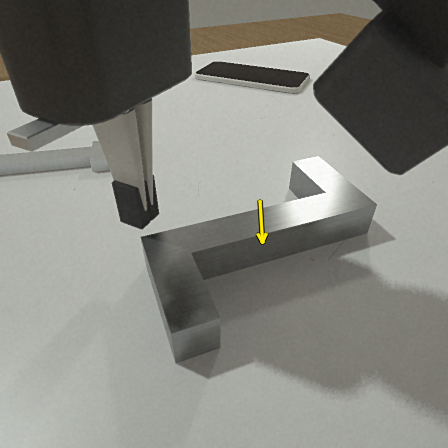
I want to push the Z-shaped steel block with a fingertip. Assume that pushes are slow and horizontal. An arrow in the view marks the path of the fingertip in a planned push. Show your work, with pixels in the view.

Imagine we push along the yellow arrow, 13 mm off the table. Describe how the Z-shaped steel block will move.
Center of mass: [264, 234]
Path: [260, 201] to [262, 242]
Looking along the push, its line passes 1 mm right of the center of mass.
That leaves almost no lever to turn it.
Answer: It slides along with almost no turn.
